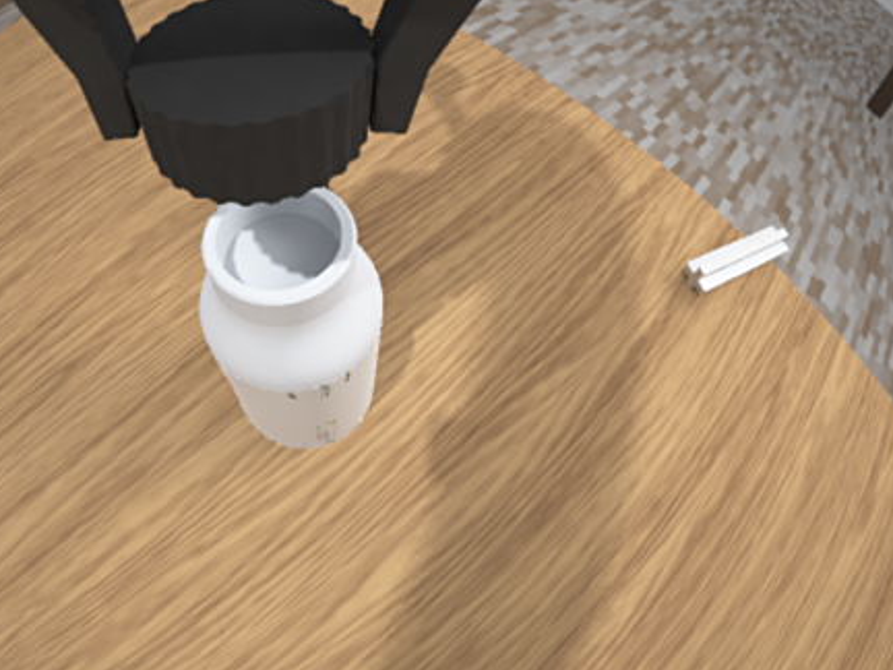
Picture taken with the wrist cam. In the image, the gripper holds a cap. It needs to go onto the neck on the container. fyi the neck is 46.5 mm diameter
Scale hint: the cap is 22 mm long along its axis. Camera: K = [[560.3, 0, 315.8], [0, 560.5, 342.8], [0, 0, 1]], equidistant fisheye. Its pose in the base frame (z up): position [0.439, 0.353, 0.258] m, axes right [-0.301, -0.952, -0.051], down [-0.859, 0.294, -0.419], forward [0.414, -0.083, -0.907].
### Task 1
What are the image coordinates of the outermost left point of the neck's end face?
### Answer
(204, 249)

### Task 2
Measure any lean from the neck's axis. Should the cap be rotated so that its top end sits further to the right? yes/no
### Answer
no

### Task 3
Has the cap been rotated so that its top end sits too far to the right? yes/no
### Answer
yes

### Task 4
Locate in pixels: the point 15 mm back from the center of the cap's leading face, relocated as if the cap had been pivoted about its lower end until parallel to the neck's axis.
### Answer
(249, 73)

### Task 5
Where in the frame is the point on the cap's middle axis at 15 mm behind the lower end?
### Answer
(251, 72)

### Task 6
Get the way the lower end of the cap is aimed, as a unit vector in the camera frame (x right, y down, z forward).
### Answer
[0.02, 0.44, 0.90]

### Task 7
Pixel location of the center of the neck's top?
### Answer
(277, 235)

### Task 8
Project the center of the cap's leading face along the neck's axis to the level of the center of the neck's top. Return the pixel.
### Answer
(277, 231)

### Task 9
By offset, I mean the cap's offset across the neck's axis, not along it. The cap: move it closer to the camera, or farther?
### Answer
Closer

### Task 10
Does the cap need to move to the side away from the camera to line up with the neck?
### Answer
No

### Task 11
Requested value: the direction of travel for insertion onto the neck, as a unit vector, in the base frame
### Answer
[0.00, 0.00, -1.00]

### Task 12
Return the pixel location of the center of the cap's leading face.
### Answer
(257, 122)

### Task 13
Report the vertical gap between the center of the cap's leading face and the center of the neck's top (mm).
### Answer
44.2

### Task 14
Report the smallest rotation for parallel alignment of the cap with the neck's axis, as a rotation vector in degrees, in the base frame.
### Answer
[-2, 0, 0]

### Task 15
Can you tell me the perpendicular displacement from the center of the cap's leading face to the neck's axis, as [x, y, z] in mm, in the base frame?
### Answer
[-1.1, 0.3, 0.0]

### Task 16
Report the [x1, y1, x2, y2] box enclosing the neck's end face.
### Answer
[204, 178, 353, 300]
